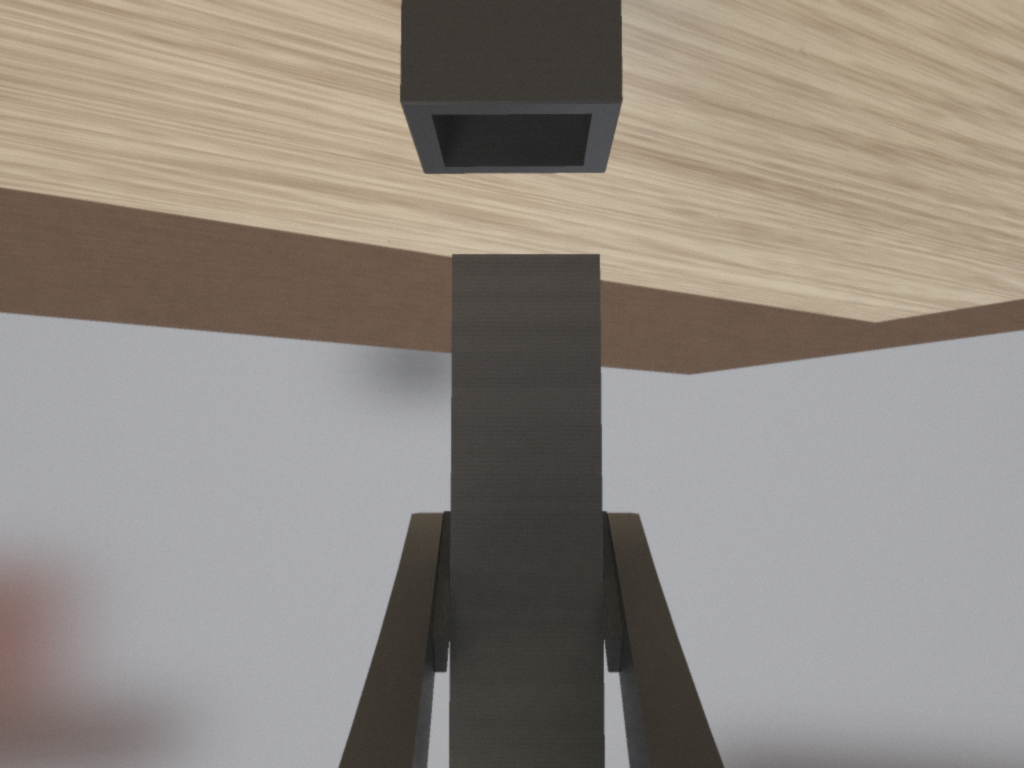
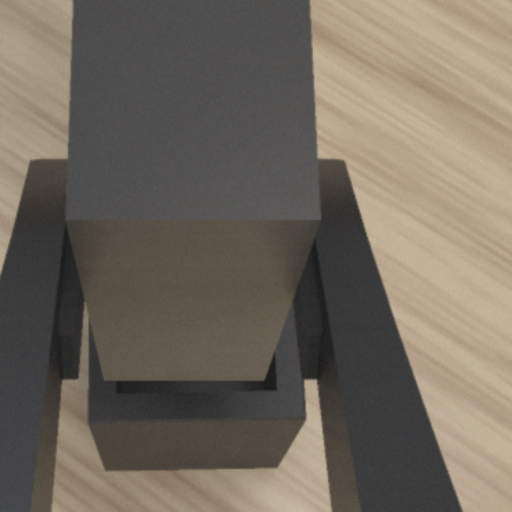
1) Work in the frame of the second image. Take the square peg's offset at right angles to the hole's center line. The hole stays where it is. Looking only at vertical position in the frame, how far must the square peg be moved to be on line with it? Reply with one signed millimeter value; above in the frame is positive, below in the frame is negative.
+3.7 mm
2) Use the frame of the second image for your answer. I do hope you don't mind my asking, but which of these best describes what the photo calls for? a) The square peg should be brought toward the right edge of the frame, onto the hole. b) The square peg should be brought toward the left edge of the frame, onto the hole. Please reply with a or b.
a
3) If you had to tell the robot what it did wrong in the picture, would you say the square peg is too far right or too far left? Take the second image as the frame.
I'd say it's too far left.
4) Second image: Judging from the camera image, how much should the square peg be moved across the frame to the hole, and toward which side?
2.1 mm toward the right
